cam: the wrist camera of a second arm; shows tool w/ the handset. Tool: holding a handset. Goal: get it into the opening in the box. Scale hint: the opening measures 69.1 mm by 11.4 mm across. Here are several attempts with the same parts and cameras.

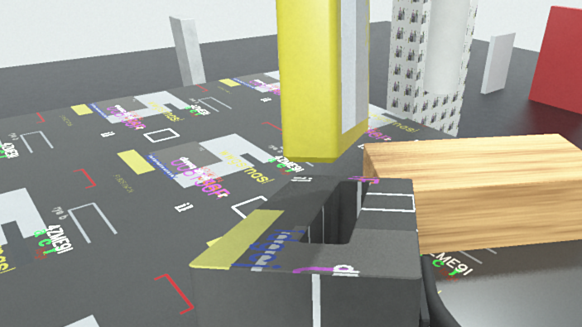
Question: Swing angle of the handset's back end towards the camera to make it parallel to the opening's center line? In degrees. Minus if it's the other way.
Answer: 0

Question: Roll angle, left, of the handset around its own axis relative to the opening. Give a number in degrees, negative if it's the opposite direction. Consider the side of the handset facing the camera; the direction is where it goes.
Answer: 1
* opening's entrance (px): x=342, y=203
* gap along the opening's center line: 19.1 mm

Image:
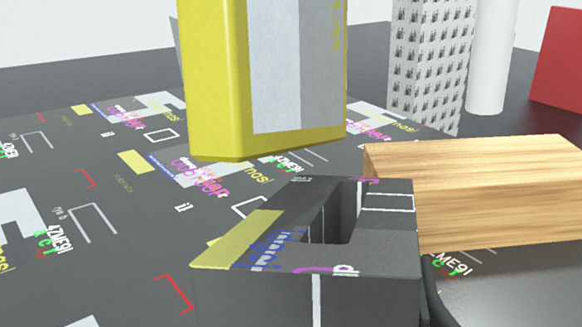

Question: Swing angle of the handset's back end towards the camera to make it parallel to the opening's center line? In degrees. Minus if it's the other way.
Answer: 2

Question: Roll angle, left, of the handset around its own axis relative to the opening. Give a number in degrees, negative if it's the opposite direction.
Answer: 9
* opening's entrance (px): x=342, y=203
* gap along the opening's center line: 18.2 mm

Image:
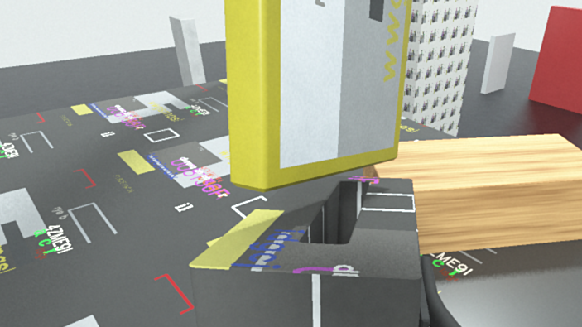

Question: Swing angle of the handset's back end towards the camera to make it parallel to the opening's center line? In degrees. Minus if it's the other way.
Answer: 0

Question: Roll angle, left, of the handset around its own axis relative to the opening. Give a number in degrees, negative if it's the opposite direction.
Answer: 25
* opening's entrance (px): x=342, y=203
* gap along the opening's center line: 10.3 mm
